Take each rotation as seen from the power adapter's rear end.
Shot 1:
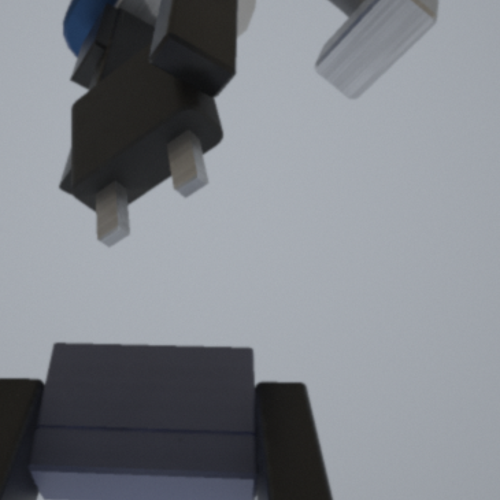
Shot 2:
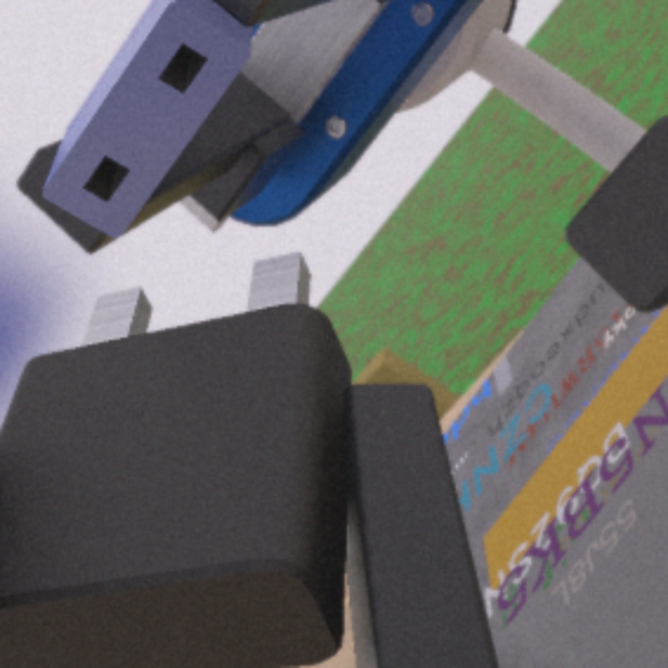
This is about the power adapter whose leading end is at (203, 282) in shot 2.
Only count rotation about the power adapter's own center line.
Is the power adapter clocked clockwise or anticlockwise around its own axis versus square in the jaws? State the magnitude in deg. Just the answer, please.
20 deg anticlockwise
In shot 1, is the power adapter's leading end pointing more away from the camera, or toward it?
Toward
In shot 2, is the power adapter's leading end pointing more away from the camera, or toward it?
Away
